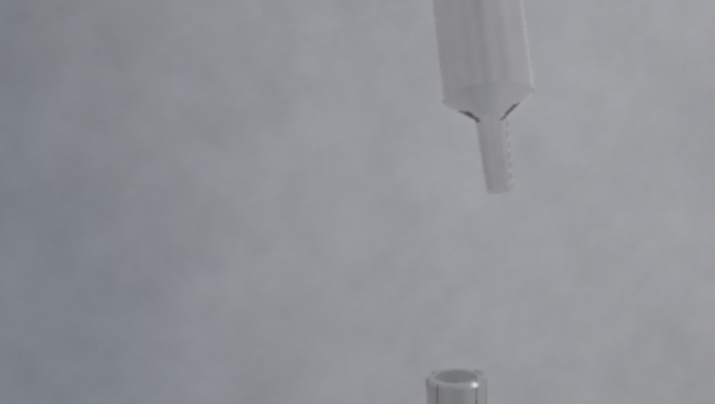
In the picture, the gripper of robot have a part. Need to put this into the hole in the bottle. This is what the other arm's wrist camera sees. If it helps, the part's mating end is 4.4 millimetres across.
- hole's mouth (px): [456, 376]
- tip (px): [499, 190]
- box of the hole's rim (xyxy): [436, 369, 476, 383]
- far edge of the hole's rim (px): [456, 369]
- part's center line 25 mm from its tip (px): [478, 16]
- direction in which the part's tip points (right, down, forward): [0.10, 0.99, -0.14]
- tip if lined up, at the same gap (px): [451, 196]
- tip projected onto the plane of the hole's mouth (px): [501, 364]

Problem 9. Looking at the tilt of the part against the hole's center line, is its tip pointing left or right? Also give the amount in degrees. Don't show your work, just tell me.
right, 5 degrees

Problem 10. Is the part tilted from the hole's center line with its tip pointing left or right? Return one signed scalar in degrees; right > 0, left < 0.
+5

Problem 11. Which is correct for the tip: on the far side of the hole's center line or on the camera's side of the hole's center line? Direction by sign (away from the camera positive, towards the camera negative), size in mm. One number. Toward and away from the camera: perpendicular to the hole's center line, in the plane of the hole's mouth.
+5

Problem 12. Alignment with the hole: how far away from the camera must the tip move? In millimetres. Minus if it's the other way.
-5

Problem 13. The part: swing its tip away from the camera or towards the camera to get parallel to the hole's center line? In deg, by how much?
away, 20 degrees
